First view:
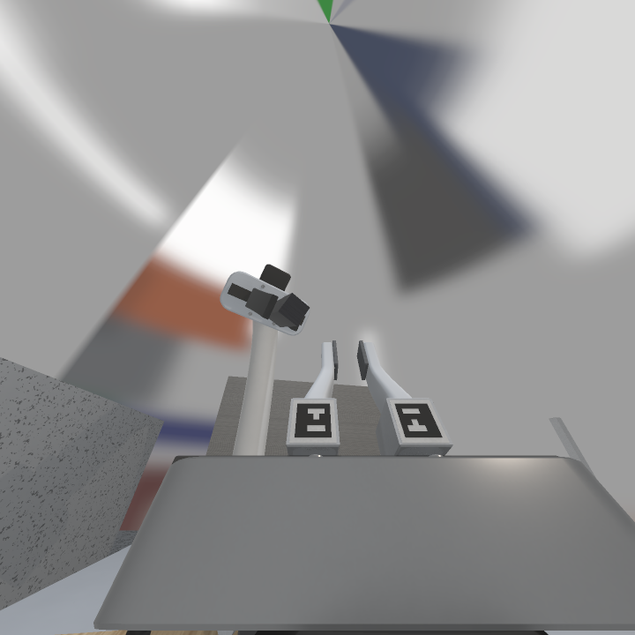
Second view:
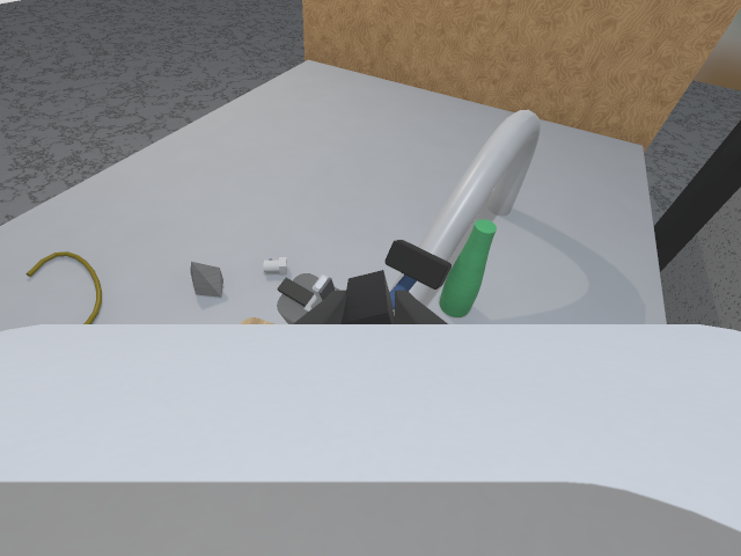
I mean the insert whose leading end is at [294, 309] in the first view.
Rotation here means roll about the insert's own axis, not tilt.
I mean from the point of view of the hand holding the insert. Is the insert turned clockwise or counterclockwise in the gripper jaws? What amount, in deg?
Counterclockwise, 14 degrees
